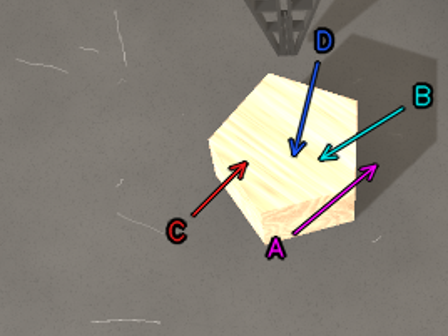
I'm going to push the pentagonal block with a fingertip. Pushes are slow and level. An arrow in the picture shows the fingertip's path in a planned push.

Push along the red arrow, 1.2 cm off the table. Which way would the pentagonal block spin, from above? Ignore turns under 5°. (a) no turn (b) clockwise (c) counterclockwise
b
